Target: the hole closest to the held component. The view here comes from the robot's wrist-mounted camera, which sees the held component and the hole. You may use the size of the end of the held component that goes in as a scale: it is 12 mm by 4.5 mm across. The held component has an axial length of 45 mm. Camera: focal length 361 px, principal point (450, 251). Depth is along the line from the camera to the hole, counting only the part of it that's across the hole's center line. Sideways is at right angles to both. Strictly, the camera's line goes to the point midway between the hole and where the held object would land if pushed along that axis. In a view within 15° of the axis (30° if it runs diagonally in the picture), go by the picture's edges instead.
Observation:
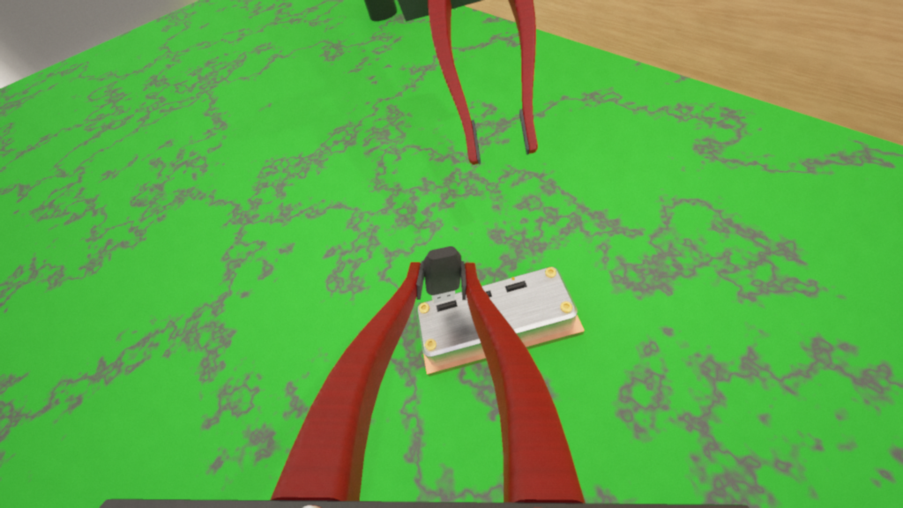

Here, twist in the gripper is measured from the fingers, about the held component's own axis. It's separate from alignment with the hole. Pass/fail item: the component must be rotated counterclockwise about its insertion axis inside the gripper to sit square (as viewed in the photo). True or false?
False
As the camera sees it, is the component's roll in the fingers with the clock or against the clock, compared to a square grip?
against the clock
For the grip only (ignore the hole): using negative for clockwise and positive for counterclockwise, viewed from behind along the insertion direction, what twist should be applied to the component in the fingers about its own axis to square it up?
-15.0°
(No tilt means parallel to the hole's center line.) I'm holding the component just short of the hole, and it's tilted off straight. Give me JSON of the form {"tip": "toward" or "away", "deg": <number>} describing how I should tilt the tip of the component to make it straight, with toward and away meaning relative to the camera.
{"tip": "toward", "deg": 6.3}
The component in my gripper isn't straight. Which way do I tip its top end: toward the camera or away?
Away from the camera.
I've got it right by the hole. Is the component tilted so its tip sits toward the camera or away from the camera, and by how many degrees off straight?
Tip away from the camera, 6.3°
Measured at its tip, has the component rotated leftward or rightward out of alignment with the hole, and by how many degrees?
Leftward, 10.0°
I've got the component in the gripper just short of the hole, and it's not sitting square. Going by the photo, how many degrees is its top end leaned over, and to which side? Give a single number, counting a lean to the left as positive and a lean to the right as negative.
-10.0°
